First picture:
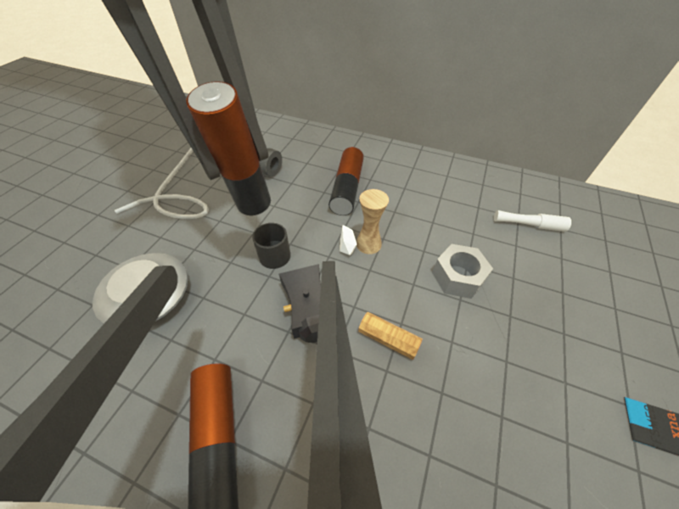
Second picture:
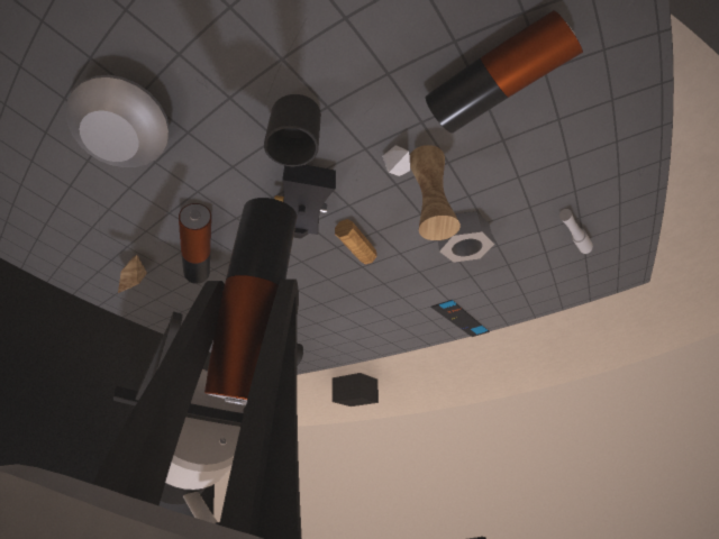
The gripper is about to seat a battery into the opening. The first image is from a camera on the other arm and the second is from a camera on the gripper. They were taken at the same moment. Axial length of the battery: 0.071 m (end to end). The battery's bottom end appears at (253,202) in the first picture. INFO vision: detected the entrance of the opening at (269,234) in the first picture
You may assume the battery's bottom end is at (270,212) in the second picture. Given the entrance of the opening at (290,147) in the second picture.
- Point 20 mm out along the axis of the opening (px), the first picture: (264,214)
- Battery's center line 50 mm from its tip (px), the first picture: (227,135)
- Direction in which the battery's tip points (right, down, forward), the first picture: [0.01, 0.48, 0.88]
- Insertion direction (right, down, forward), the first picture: [-0.01, 0.62, 0.79]
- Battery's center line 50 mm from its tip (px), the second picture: (244,340)
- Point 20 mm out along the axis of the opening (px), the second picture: (286,180)
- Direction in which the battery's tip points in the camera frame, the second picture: [0.08, -0.91, 0.40]
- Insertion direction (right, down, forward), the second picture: [-0.02, -0.86, 0.51]
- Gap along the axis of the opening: 34.8 mm
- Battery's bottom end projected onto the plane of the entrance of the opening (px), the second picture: (280,151)
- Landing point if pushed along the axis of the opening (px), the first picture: (264,239)
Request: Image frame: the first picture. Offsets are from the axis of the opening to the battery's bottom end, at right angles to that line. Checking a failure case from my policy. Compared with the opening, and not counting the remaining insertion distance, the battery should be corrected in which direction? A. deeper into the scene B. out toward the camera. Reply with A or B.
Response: A
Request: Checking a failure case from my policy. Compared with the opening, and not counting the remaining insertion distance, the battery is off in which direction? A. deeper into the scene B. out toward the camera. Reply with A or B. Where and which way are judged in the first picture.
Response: B
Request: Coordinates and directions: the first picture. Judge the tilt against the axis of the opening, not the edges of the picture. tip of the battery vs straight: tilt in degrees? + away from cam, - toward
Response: +8.5°
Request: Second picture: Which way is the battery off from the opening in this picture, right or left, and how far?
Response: Left, 4.4 mm
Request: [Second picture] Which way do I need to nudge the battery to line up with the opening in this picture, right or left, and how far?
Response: Right, 4.4 mm
